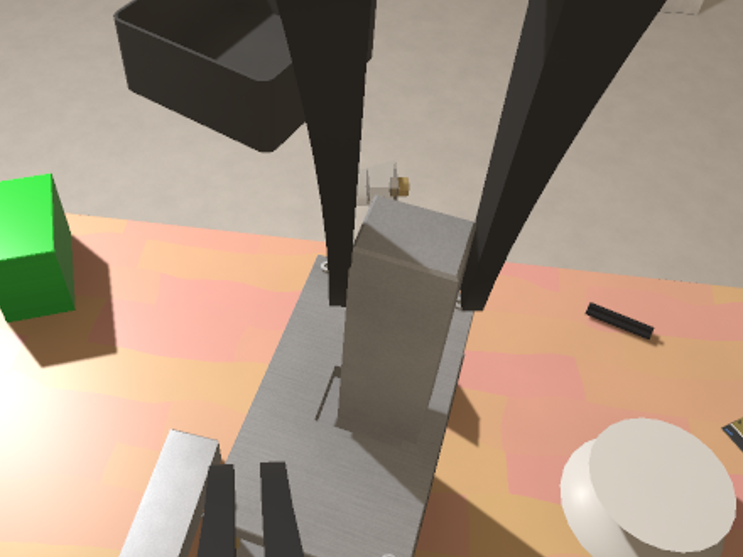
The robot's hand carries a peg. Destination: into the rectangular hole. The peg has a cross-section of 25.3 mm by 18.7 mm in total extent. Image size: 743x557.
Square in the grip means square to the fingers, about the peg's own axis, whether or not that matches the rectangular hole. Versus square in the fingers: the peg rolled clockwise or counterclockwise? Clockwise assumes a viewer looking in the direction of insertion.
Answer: Clockwise

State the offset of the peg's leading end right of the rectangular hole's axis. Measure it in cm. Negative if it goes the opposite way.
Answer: 0.6

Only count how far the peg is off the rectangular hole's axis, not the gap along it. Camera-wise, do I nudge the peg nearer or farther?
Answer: farther

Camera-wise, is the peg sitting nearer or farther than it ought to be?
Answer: nearer

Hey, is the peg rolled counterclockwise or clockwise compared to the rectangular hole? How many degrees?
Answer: Clockwise, 2°

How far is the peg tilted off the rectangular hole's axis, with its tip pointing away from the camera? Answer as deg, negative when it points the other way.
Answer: 2

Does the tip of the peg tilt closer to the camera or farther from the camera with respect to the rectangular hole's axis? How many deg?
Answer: Farther, 2°

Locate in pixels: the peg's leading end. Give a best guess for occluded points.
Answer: (385, 406)

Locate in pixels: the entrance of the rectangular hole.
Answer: (366, 405)

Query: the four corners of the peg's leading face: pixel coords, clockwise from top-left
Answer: (358, 372), (428, 395), (414, 442), (340, 416)

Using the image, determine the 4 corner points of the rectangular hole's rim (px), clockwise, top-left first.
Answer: (335, 365), (417, 390), (400, 448), (314, 420)

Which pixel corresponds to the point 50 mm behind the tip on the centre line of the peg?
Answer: (400, 317)

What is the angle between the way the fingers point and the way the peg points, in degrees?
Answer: 3°

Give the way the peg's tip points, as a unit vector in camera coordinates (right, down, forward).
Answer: [0.01, 0.65, 0.76]

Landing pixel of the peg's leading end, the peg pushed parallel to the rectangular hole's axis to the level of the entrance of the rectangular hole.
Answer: (384, 412)

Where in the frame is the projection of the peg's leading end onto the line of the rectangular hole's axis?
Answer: (367, 398)
